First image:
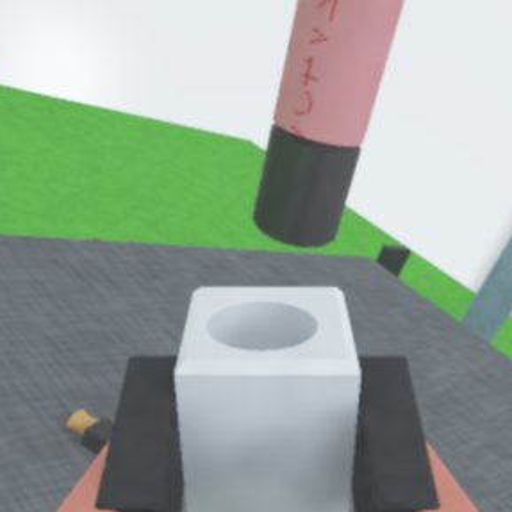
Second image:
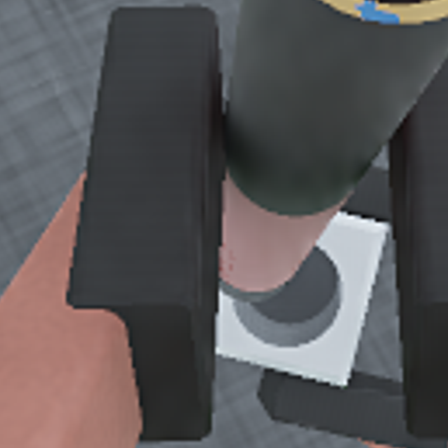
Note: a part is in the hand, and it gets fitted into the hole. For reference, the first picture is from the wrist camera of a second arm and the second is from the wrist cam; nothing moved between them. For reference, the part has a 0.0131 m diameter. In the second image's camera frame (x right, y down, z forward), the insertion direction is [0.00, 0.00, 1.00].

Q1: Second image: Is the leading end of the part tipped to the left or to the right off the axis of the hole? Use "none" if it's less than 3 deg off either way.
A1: Left
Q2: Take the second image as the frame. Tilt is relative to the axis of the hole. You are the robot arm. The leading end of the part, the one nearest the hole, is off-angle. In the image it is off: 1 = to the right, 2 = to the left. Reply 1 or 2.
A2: 2
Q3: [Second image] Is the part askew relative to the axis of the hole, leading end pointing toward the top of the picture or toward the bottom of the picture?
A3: Down
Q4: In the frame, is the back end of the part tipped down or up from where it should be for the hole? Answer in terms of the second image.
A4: up
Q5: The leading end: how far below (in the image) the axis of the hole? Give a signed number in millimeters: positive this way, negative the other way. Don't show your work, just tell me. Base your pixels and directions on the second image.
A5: -6.1
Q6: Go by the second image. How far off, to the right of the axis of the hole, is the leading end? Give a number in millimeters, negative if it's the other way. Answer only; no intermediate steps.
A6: -5.1
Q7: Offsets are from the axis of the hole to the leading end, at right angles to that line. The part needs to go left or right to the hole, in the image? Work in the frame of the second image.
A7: Right
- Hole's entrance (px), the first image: x=262, y=324
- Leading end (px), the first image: x=292, y=232
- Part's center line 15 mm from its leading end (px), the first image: x=318, y=129
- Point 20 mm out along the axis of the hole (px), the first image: x=261, y=191
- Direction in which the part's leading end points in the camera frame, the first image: [-0.22, 0.78, 0.59]
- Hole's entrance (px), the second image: x=286, y=292
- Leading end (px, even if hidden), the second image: x=250, y=258
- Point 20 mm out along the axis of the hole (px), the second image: x=284, y=305
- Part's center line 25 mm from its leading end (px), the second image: x=260, y=232
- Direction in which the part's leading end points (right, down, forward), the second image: [-0.09, 0.20, 0.98]
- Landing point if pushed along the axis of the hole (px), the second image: x=253, y=252
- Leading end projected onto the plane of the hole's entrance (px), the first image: x=291, y=306
